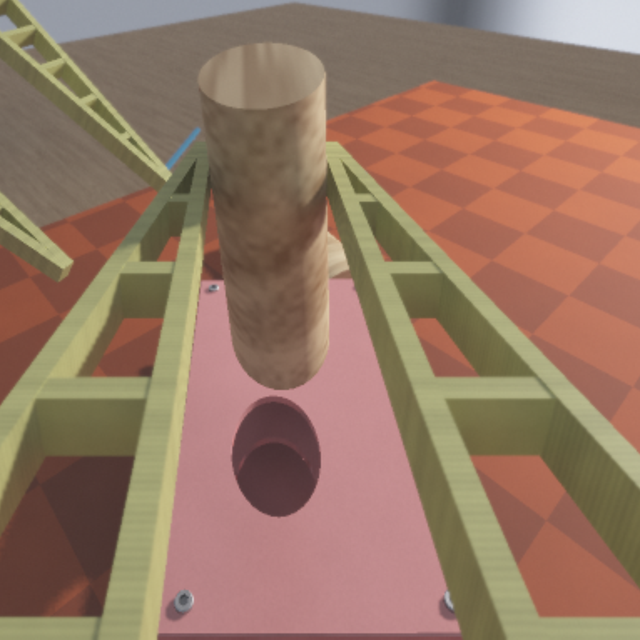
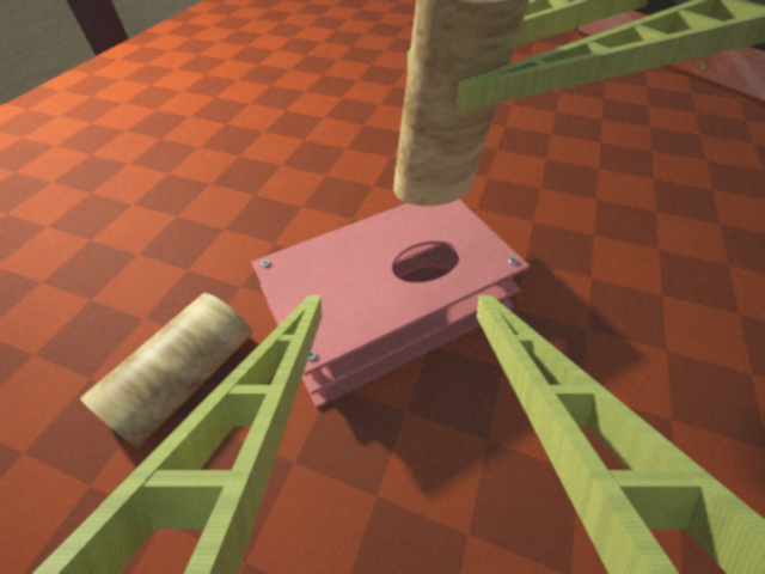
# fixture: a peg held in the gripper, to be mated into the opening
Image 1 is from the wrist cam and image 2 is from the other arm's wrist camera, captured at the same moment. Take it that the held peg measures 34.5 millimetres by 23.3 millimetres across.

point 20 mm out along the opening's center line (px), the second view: (429, 229)
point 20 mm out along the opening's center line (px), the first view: (275, 395)
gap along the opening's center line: 42.7 mm
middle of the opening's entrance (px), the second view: (426, 260)
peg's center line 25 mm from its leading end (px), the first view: (273, 243)

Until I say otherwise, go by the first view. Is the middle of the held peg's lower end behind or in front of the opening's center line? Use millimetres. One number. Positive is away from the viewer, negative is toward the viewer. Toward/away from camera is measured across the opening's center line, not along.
-0.7
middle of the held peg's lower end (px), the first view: (279, 327)

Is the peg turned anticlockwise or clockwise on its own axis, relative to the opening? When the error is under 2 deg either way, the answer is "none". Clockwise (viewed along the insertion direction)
none

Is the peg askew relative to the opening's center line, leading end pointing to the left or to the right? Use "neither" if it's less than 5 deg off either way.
neither

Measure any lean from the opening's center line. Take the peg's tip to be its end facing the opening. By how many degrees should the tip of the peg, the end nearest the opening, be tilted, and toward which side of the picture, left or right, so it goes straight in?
3° to the left

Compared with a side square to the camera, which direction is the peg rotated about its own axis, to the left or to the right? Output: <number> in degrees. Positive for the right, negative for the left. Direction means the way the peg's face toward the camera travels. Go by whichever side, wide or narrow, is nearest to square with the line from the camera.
0
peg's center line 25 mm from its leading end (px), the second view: (446, 125)
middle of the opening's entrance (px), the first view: (275, 449)
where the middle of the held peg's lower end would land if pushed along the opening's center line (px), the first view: (279, 452)
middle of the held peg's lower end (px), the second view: (433, 184)
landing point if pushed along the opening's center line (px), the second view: (426, 258)

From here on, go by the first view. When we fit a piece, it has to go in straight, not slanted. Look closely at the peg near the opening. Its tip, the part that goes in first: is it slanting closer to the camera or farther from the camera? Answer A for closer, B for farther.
B

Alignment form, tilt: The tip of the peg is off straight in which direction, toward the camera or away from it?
The tip is off straight by 4° away from the camera.
